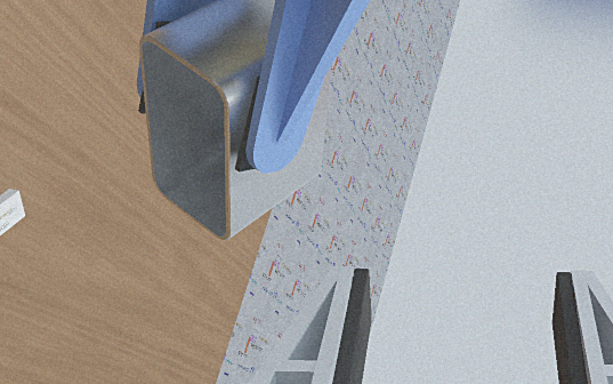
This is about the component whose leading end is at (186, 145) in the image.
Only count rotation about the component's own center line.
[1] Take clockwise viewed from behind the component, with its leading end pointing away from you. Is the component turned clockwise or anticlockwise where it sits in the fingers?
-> Anticlockwise

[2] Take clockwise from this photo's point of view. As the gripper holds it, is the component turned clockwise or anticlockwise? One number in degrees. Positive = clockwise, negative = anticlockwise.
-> +8

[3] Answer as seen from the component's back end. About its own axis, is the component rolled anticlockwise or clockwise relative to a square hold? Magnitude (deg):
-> 8° anticlockwise
